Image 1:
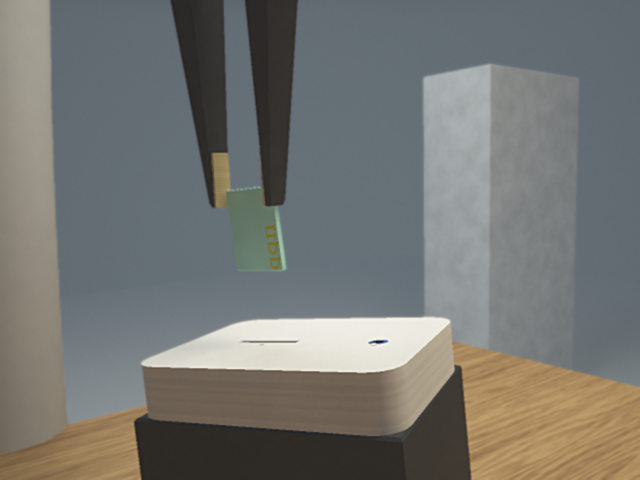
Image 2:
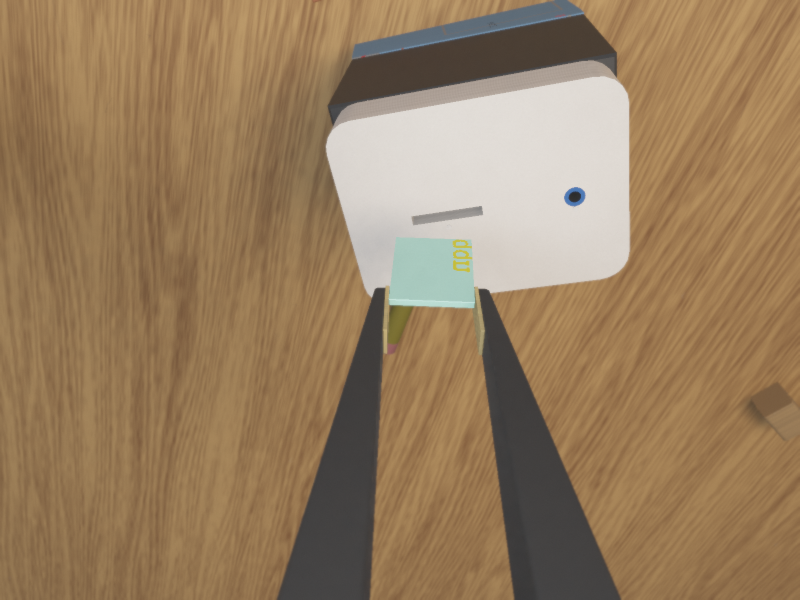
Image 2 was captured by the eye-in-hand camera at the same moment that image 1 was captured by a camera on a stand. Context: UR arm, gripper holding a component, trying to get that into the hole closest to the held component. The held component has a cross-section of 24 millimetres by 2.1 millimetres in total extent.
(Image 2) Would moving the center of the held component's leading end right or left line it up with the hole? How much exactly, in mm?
4 mm right
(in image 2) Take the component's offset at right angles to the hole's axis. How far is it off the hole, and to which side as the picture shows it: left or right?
4 mm to the left
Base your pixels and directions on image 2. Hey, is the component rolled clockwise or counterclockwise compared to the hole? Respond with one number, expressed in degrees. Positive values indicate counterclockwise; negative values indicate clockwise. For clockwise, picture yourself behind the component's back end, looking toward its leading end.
-12
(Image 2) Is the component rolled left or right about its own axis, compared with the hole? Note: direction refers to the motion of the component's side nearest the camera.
right
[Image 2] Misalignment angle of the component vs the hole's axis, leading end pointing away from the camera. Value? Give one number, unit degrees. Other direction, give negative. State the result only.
-4
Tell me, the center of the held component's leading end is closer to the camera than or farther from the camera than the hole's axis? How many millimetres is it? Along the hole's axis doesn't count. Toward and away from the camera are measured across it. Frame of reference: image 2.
5 mm closer
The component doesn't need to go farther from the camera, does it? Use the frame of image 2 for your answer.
Yes, it does.
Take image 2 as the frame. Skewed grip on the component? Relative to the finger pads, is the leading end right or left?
right
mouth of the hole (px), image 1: (268, 341)
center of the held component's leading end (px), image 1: (261, 269)
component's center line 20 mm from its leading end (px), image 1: (254, 219)
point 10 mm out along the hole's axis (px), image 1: (265, 315)
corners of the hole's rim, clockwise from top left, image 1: (237, 342), (242, 340), (300, 340), (295, 342)
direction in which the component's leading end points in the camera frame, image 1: [0.13, 0.98, 0.13]
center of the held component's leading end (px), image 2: (433, 240)
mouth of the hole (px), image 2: (447, 215)
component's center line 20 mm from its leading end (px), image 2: (432, 278)
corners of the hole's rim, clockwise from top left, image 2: (411, 216), (482, 205), (483, 215), (413, 225)
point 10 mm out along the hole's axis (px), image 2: (446, 229)
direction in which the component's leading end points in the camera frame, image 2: [0.06, -0.62, 0.79]
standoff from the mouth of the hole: 27 mm
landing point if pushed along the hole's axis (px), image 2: (435, 202)
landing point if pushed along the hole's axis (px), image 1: (268, 338)
